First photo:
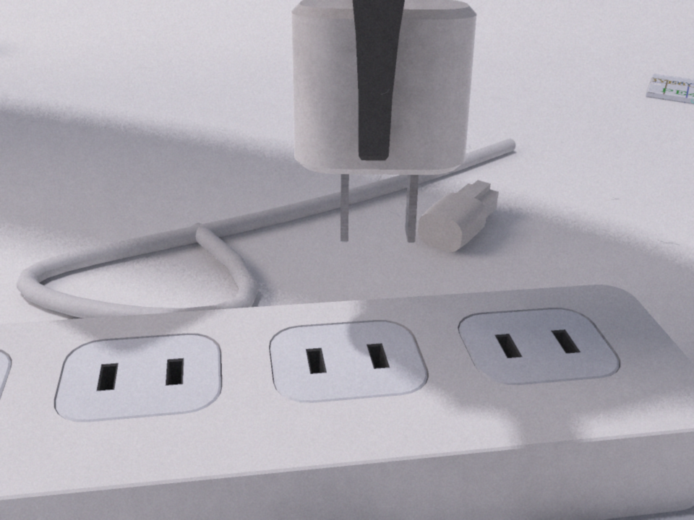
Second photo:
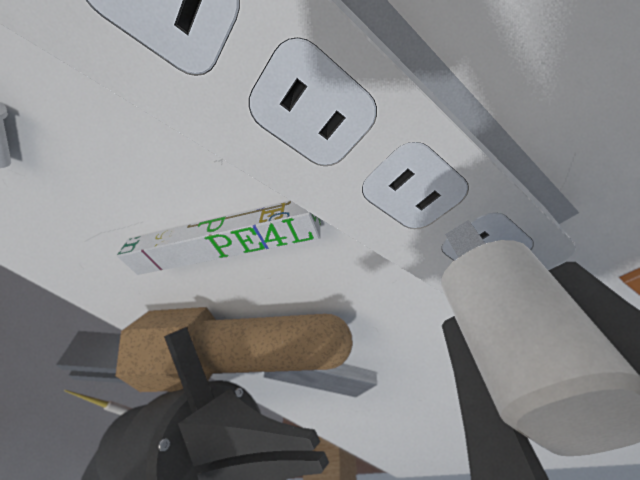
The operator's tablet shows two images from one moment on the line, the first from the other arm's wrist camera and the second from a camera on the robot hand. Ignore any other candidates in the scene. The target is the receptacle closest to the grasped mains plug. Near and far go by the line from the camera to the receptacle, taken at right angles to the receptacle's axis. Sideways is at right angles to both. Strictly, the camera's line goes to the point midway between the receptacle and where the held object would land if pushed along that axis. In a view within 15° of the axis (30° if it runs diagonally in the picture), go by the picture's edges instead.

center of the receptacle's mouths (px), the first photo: (347, 358)
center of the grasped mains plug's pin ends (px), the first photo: (377, 236)
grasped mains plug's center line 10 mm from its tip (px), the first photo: (378, 187)
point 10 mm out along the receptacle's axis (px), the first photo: (348, 317)
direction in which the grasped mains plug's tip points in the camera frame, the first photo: [-0.01, 0.90, 0.43]
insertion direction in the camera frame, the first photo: [-0.03, 0.86, 0.51]
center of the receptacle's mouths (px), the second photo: (415, 190)
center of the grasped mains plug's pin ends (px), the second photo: (468, 242)
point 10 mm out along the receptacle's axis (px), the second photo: (421, 210)
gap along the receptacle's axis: 24.4 mm
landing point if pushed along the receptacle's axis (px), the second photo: (443, 188)
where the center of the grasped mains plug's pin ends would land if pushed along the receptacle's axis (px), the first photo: (371, 337)

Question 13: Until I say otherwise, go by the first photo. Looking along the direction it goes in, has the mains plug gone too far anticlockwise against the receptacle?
No

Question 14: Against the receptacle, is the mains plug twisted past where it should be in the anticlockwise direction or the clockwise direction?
clockwise

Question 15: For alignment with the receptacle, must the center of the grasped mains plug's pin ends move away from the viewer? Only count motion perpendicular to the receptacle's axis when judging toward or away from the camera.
no

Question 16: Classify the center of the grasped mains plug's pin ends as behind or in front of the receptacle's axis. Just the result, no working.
behind

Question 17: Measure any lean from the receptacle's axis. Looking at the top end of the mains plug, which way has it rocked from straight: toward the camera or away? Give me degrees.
Away from the camera, 6°

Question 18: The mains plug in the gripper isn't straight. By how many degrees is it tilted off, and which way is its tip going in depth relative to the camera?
6°, tip toward the camera
